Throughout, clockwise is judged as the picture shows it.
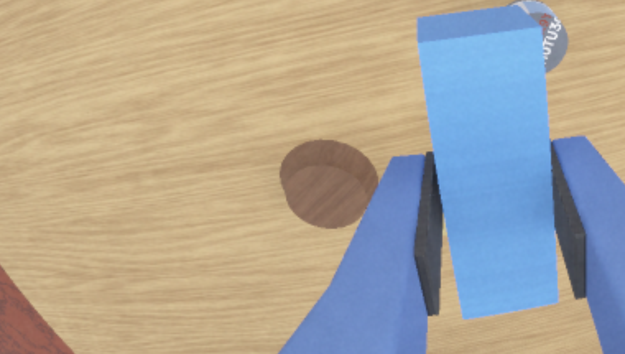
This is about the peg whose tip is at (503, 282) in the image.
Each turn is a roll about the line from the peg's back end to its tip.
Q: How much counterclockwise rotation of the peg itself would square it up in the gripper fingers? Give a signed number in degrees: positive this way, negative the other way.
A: -5
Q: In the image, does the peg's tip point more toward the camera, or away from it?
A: Away
